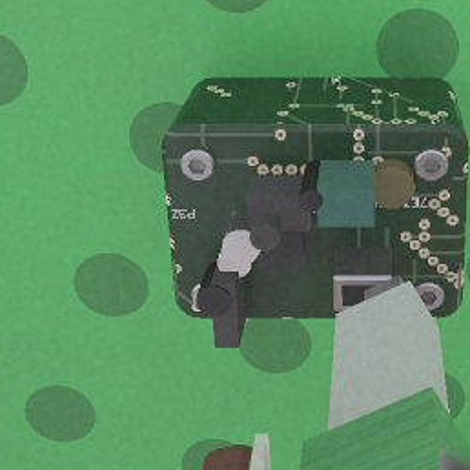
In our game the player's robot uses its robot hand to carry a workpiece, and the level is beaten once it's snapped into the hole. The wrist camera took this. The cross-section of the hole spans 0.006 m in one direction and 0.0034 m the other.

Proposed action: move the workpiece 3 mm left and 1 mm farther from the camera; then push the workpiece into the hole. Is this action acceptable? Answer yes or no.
No. Twist the workpiece 28 degrees clockwise, as seen from its tail end. Then make that move, and guide it straight in.
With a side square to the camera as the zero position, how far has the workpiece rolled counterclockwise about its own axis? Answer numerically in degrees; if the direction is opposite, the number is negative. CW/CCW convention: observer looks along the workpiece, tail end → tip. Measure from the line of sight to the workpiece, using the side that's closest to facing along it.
26
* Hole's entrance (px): (363, 295)
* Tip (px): (386, 290)
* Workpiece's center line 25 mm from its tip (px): (390, 441)
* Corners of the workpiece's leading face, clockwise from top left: (364, 290), (399, 274), (409, 290), (374, 306)
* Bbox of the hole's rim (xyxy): [341, 285, 384, 305]
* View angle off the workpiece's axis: 37 degrees
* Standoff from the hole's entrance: 0 mm
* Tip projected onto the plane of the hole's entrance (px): (386, 289)
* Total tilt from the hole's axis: 0 degrees
